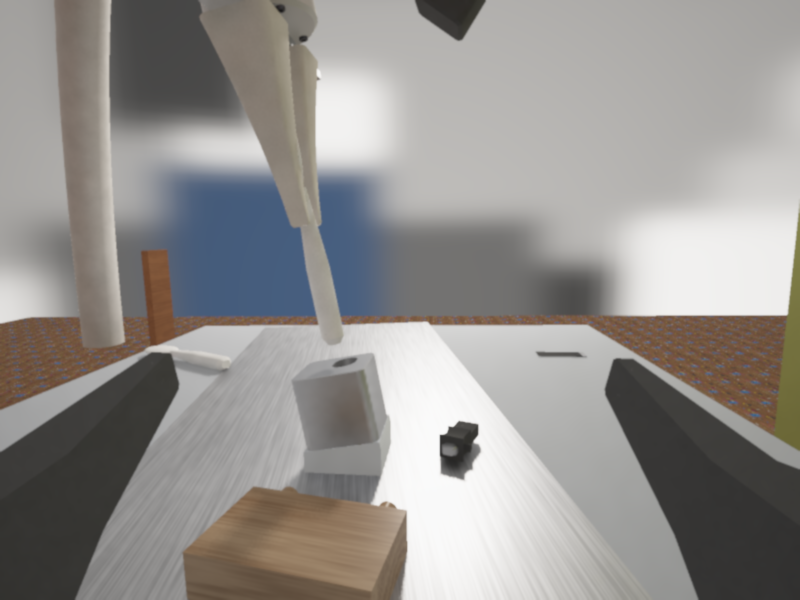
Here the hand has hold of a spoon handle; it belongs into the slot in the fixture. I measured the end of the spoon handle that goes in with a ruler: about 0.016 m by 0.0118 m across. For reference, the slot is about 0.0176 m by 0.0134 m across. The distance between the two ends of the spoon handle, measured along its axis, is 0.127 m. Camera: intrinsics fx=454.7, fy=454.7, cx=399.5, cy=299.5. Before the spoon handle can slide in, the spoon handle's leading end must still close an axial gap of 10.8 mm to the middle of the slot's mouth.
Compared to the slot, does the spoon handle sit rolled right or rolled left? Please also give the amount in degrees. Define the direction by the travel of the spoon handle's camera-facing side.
28 degrees right

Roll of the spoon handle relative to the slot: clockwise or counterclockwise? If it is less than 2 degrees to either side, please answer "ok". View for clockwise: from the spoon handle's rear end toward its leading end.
Counterclockwise

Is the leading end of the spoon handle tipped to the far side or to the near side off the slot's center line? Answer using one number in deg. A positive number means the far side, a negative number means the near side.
0

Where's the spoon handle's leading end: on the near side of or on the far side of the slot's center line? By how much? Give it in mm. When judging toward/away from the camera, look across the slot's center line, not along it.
Unclear from this view: somewhere between 3.0 mm to the far side and 13.0 mm to the far side. A closer look or another angle would help.

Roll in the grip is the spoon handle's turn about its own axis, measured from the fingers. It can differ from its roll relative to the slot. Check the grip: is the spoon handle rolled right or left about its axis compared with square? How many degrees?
28 degrees right

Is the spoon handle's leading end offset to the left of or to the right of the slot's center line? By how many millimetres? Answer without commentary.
3.5 mm left

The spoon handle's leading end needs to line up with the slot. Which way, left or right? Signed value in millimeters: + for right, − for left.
3.5

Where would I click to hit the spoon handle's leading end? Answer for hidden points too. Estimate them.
(334, 343)

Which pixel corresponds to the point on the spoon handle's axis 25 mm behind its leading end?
(324, 299)

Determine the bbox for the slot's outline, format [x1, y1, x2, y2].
[332, 357, 357, 367]

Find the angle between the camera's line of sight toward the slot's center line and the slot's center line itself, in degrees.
77

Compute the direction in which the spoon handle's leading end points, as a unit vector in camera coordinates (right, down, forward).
[0.19, 0.97, 0.12]

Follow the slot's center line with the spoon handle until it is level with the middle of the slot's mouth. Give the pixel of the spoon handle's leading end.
(338, 361)
